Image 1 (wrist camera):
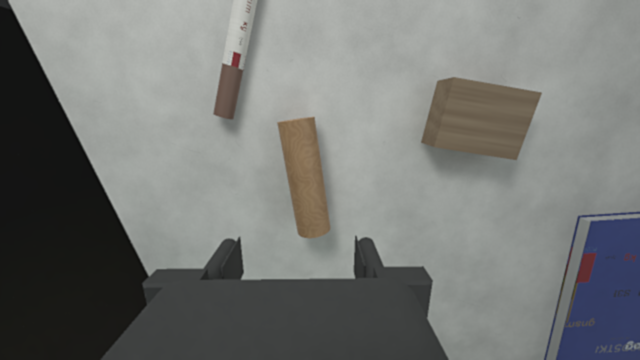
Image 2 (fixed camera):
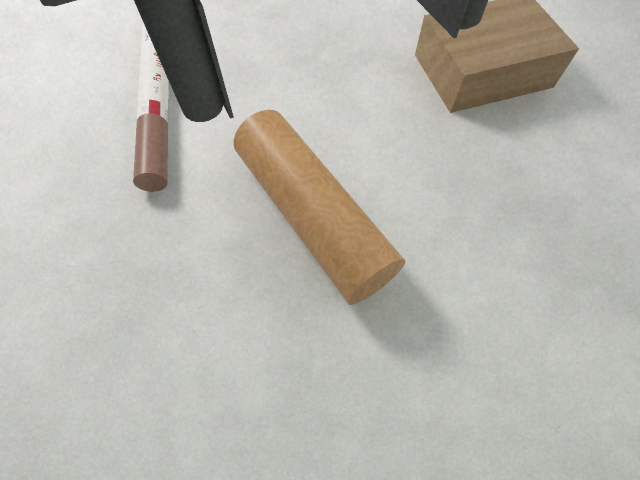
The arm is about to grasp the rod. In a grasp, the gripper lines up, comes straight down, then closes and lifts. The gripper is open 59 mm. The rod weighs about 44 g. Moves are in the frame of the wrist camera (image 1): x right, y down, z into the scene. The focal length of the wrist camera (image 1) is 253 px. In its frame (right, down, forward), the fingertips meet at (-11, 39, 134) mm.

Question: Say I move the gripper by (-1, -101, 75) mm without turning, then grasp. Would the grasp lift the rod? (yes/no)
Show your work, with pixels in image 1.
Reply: Open fingertips: (269, 105) and (340, 105)
Their height above the table: 9 mm
Way in: clear.
The fingers overlap it by 21 mm from their tips.
They meet a corner or a slope.
That's too steep for friction to hold.
Answer: no
